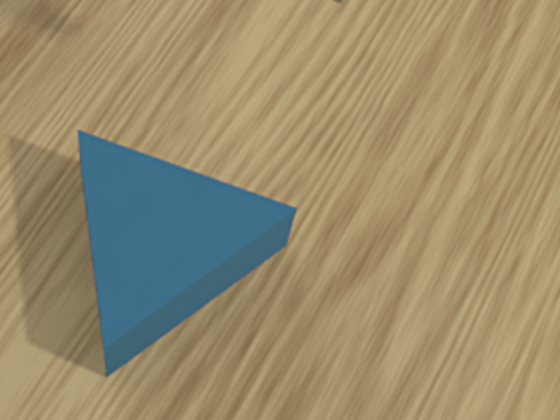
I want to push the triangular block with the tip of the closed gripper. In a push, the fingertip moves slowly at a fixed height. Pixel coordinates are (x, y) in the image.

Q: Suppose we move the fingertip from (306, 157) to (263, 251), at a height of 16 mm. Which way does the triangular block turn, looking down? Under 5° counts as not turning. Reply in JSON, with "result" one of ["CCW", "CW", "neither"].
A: {"result": "CW"}

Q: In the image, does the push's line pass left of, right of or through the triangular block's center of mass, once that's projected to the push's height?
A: Right of it

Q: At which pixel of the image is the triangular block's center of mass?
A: (158, 243)

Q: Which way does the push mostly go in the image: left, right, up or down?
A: down
